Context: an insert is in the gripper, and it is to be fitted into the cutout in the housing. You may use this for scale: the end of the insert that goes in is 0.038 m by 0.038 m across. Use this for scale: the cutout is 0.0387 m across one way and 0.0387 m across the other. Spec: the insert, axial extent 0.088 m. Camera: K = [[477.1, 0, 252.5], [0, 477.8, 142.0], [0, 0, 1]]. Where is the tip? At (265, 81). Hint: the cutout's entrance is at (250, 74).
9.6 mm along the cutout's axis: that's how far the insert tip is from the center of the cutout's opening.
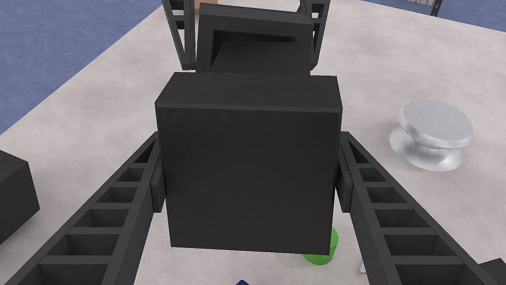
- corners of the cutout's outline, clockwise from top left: (214, 31), (296, 38), (284, 112), (207, 107)
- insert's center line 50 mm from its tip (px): (257, 129)
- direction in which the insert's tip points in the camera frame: [0.09, -0.48, 0.88]
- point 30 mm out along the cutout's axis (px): (256, 99)
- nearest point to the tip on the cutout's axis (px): (252, 81)
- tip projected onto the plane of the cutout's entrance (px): (263, 73)
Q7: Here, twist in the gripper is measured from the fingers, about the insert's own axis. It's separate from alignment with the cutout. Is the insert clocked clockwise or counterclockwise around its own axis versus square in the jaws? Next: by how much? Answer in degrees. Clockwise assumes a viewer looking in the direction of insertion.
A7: counterclockwise, 0.5°
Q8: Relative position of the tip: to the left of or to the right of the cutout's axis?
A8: right
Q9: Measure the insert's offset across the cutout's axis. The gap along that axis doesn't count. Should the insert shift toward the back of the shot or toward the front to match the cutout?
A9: Toward the front
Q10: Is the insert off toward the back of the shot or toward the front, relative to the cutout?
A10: Toward the back
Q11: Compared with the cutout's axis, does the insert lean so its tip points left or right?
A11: right
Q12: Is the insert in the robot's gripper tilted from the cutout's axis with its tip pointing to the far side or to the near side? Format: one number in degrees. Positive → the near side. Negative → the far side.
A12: -3.1
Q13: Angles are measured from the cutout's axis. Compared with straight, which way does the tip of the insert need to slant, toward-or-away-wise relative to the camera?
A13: Toward the camera
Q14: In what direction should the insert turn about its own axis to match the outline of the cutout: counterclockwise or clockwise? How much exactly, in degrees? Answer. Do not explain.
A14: clockwise, 7.2°
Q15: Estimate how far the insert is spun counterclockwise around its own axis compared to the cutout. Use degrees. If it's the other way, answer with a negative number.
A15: 7.2
